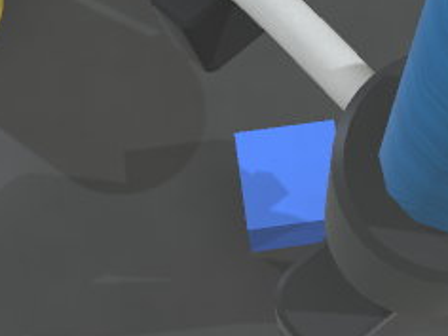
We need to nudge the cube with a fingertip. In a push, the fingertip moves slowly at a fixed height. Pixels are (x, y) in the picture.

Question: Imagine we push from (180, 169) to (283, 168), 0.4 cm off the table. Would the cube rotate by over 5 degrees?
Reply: Yes
